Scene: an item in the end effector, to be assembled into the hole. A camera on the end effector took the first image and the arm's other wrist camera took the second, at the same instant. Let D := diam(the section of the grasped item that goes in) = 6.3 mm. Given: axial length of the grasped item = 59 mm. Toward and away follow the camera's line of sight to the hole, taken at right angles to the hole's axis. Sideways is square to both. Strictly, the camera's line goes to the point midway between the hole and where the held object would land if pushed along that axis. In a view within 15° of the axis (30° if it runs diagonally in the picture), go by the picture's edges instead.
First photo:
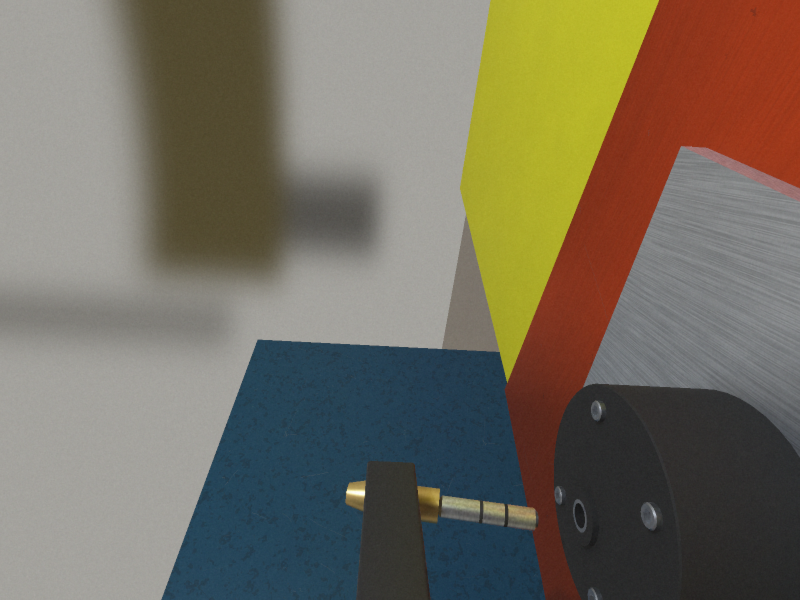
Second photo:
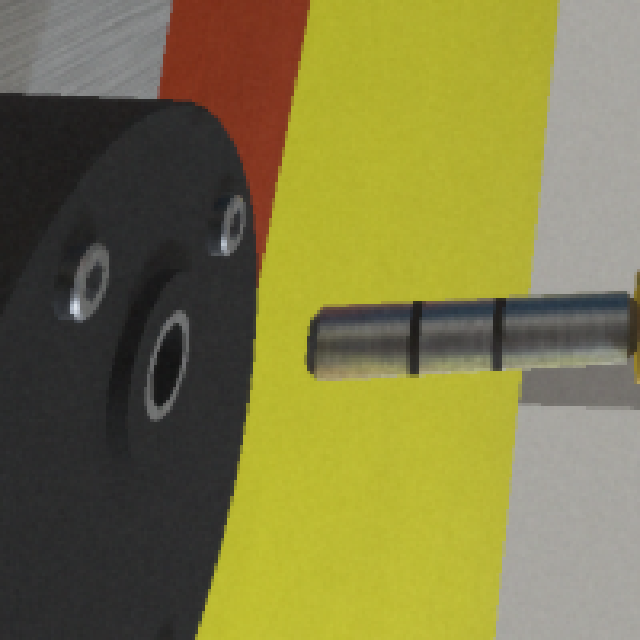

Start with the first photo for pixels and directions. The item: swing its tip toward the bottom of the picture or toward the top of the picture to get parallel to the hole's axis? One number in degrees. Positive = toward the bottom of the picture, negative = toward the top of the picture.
-5.4
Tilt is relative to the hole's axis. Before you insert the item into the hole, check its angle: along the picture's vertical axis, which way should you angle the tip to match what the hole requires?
Up
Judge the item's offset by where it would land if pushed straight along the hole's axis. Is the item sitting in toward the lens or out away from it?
out
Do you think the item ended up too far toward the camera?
No
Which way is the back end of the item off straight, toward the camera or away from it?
Away from the camera, by 7.1°.
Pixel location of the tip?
[536, 519]
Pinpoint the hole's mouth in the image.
[579, 515]
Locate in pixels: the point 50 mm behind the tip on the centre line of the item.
[375, 497]
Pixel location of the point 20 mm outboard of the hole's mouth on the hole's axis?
[514, 513]
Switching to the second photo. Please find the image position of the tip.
[310, 343]
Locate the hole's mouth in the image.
[167, 365]
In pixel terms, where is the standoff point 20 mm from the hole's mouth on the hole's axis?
[386, 372]
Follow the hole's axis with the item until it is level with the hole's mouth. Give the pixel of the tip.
[170, 338]
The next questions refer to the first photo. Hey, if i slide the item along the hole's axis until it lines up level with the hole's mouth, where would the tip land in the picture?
[578, 521]
